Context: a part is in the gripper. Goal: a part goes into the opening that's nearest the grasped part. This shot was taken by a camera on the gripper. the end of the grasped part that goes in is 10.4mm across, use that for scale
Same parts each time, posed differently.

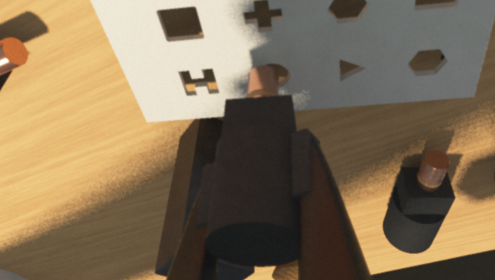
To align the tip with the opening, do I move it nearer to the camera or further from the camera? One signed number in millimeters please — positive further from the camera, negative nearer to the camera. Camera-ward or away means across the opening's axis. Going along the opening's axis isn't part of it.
+1

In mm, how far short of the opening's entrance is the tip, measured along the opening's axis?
1 mm

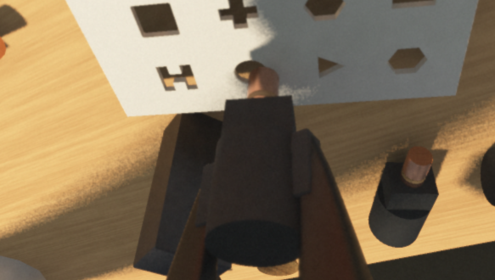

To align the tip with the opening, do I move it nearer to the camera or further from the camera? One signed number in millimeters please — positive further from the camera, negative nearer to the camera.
-1

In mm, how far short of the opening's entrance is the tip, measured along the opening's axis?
1 mm

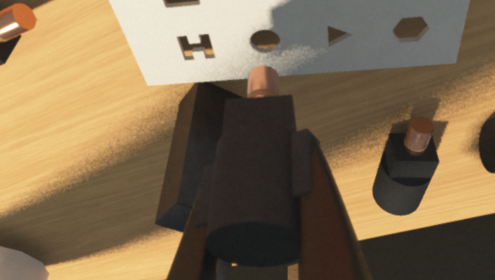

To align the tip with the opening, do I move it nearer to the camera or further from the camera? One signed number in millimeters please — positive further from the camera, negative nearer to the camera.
0

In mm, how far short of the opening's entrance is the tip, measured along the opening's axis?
17 mm

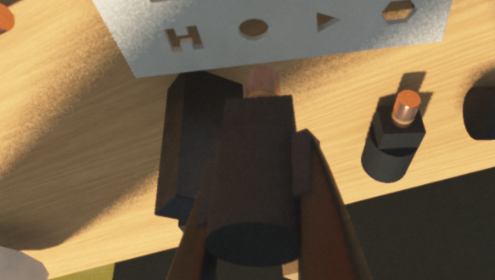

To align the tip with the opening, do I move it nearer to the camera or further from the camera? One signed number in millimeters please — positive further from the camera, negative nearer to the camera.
-2

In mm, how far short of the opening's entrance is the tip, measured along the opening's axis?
19 mm

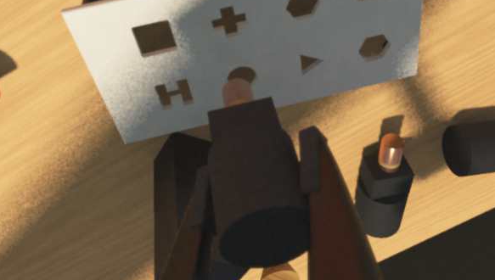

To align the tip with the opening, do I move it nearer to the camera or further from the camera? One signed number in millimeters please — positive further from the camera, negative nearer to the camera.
+5

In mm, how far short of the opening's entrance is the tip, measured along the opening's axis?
12 mm
